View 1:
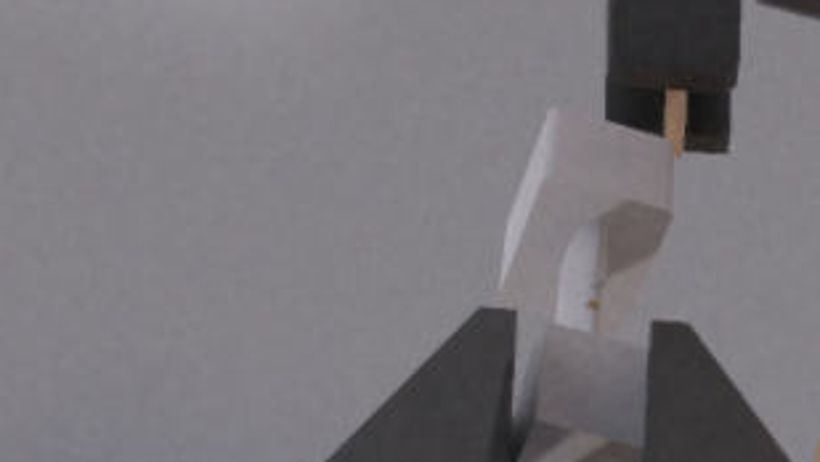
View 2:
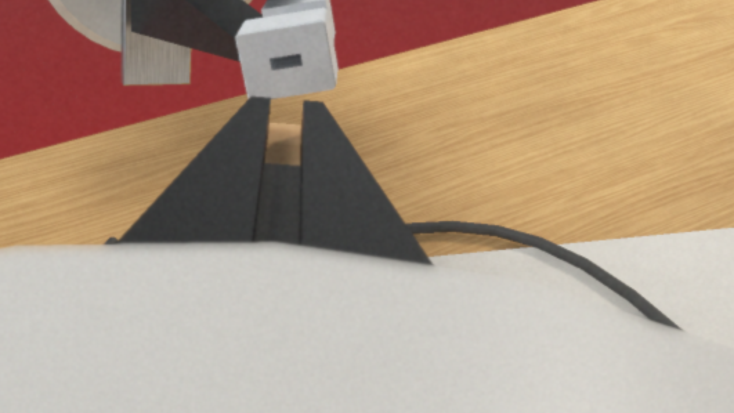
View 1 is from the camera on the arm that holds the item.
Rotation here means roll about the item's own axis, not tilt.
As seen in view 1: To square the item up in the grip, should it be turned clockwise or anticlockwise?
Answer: anticlockwise
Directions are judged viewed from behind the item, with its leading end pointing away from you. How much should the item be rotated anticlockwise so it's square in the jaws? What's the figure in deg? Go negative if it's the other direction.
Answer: +14.7
